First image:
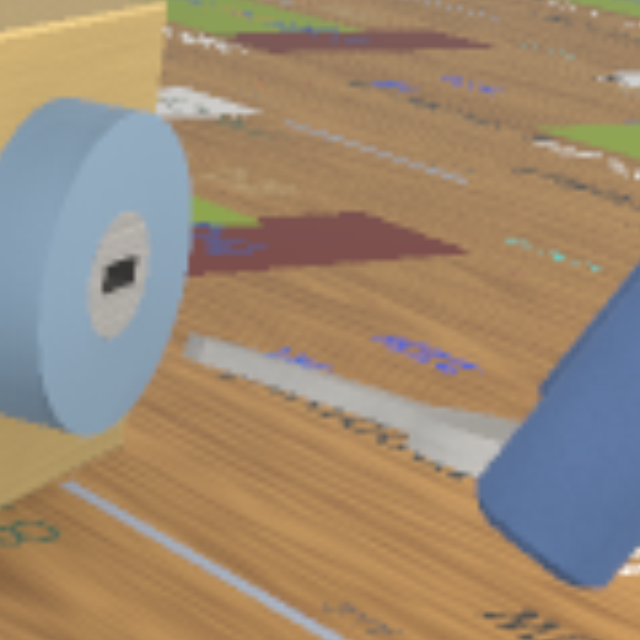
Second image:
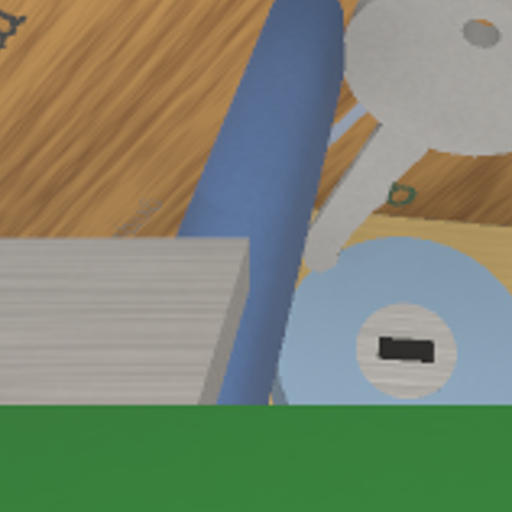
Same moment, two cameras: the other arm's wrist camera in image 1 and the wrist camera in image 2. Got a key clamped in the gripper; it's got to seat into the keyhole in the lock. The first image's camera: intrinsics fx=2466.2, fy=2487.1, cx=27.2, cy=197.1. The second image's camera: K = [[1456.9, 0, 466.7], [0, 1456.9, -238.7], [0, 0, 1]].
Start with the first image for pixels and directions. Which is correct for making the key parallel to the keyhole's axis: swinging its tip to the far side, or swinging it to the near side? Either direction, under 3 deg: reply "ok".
Near side
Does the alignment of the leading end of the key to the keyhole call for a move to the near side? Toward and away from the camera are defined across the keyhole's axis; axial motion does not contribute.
Yes
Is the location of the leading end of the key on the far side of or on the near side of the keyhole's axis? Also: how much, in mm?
Far side, 13.8 mm
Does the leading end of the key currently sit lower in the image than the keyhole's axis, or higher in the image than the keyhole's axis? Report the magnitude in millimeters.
Lower, 5.1 mm
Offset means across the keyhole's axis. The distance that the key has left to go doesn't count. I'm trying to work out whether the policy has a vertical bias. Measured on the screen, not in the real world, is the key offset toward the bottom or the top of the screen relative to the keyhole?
Bottom
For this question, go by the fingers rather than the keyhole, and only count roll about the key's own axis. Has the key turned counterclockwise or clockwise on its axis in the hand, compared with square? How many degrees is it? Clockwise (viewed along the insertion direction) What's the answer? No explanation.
Clockwise, 13 deg
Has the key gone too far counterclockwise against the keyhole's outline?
No
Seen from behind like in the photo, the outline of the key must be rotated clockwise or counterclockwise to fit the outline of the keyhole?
counterclockwise
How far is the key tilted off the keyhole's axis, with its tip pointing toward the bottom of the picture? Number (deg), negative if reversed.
-4
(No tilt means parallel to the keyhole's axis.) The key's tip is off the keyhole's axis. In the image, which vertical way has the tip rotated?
Up
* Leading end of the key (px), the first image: (192, 345)
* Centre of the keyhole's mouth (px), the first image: (119, 274)
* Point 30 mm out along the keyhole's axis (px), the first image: (417, 341)
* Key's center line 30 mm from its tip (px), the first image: (439, 426)
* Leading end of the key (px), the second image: (316, 262)
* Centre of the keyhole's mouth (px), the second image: (406, 350)
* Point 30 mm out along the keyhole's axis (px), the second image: (440, 201)
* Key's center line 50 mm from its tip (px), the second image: (488, 16)
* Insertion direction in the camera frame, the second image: [-0.15, 0.78, 0.61]
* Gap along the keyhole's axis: 3.0 mm
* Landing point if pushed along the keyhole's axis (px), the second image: (314, 276)
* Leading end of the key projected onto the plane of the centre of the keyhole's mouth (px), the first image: (165, 339)
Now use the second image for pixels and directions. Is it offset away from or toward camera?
Away
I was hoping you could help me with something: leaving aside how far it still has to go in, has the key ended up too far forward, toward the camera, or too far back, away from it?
back
